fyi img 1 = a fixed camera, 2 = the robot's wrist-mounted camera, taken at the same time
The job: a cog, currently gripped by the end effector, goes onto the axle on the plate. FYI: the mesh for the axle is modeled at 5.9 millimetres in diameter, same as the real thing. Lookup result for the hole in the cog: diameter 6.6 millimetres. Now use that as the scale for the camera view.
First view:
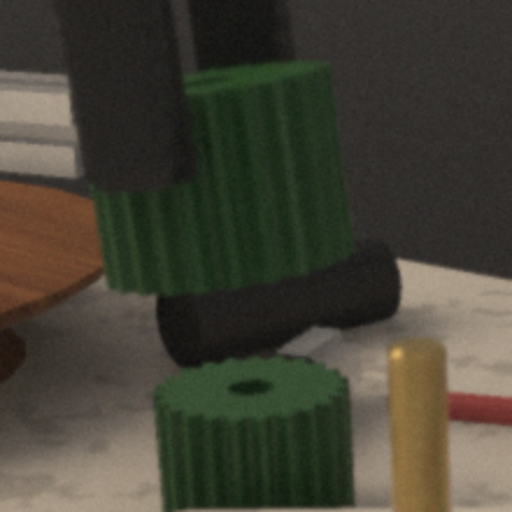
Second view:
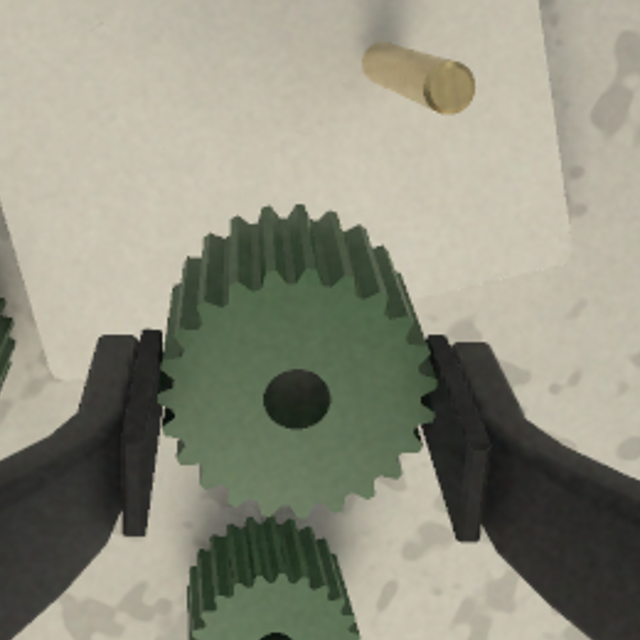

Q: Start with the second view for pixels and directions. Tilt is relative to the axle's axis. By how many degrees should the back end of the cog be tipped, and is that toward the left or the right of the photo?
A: 4°, toward the right.
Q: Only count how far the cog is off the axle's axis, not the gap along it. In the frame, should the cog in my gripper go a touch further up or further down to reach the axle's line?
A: up
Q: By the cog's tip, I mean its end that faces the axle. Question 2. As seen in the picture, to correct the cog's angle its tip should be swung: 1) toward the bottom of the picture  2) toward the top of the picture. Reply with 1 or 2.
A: 1
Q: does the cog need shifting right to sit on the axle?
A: yes
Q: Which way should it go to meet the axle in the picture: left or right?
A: Right
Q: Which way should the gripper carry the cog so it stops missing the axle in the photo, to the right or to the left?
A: It should carry it to the right.
